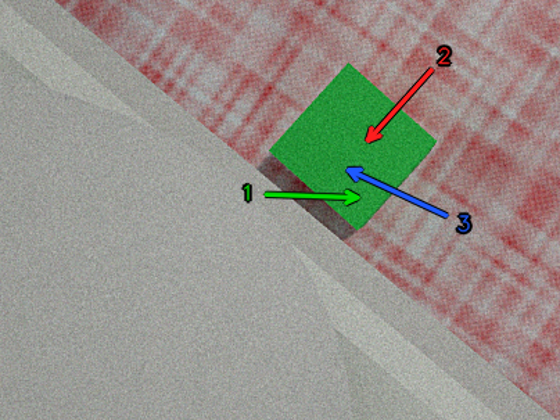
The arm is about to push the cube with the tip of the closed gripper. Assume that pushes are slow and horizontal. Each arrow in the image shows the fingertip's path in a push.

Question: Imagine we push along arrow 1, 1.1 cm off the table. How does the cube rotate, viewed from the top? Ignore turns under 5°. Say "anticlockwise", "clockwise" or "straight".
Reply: anticlockwise
